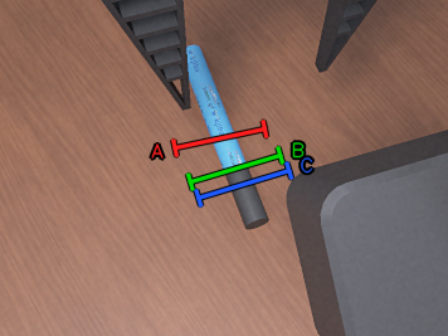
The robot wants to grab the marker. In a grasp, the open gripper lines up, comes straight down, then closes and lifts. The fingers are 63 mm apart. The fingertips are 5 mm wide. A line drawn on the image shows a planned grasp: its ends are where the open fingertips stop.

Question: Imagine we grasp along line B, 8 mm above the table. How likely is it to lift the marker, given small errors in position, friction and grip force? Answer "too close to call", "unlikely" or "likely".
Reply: likely
